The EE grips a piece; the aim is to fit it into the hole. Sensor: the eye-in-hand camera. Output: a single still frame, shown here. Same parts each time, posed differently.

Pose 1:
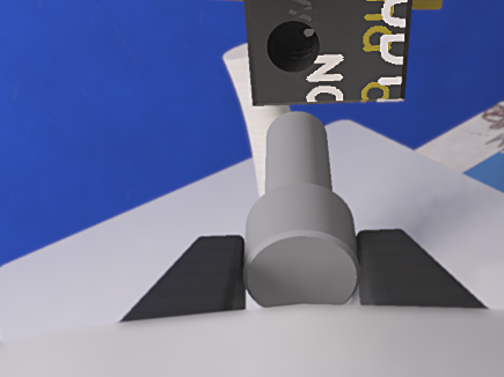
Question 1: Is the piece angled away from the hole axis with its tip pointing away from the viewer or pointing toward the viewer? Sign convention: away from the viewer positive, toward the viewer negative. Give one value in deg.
0

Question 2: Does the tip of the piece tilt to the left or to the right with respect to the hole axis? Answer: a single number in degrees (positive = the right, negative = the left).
0

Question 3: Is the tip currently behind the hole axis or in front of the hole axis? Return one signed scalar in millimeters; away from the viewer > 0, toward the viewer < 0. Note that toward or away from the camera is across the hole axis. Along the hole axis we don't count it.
0.0
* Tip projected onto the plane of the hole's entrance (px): [293, 47]
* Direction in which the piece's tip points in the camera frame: [-0.02, -0.67, 0.74]

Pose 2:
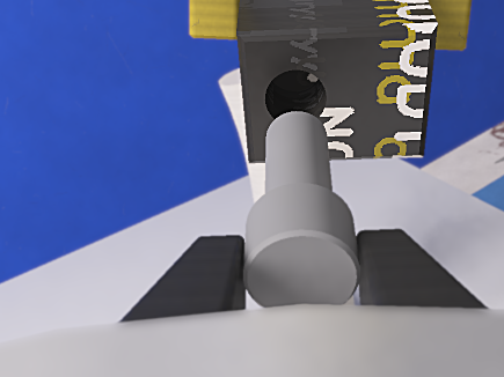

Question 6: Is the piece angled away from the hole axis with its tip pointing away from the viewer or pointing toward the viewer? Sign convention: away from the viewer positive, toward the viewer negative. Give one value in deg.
0

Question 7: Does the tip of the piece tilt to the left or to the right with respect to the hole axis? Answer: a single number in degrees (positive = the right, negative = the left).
0

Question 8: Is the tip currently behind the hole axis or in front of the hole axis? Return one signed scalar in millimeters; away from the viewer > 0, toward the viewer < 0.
+1.4
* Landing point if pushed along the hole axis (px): [295, 107]
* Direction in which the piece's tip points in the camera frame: [-0.02, -0.67, 0.74]

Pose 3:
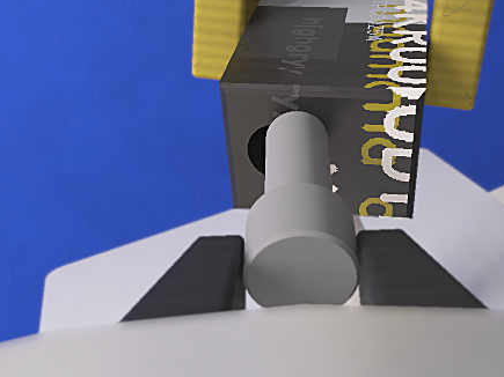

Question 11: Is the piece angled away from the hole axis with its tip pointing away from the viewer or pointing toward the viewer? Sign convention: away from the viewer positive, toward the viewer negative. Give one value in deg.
+3

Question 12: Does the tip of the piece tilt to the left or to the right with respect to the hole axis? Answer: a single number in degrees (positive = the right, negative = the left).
-9

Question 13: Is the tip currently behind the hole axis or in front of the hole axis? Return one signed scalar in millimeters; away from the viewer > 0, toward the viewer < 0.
-4.4
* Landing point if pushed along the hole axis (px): [298, 133]
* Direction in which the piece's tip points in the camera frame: [-0.02, -0.67, 0.74]

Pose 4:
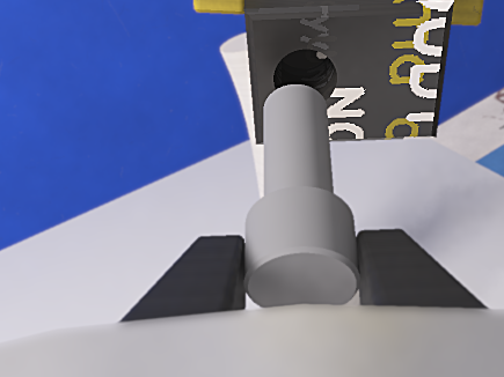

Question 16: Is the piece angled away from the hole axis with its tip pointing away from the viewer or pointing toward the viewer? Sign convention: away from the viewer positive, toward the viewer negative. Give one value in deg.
-8

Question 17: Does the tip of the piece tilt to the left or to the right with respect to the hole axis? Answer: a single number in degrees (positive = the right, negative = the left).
0

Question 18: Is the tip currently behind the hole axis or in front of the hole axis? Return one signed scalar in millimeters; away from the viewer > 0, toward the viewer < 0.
-0.1
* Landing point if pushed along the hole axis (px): [294, 79]
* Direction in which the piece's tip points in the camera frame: [-0.03, -0.81, 0.59]

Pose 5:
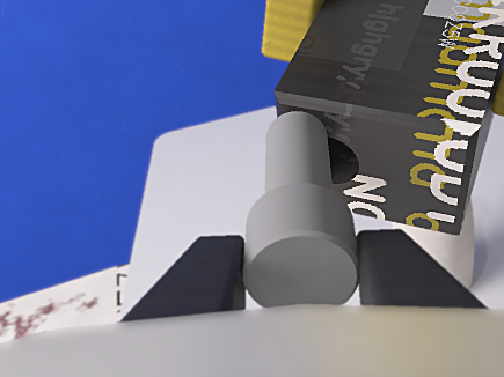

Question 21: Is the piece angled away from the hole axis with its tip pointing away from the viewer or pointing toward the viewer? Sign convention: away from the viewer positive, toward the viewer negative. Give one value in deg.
+20

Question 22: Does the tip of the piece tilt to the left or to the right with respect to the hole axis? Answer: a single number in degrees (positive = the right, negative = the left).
-15

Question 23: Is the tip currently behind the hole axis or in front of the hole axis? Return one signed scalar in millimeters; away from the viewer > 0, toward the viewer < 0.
-3.3
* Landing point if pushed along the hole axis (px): [301, 130]
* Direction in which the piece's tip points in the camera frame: [-0.02, -0.67, 0.74]

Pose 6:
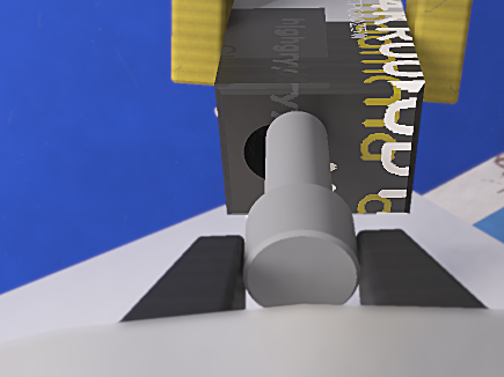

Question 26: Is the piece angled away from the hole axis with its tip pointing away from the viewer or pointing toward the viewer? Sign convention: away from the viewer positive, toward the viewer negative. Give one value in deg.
-1

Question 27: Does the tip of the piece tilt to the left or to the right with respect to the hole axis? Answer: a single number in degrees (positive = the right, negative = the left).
-2

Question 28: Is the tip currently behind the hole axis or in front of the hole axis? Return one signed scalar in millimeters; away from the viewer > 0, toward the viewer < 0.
-2.8
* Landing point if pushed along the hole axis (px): [296, 138]
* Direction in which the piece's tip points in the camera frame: [-0.02, -0.67, 0.74]
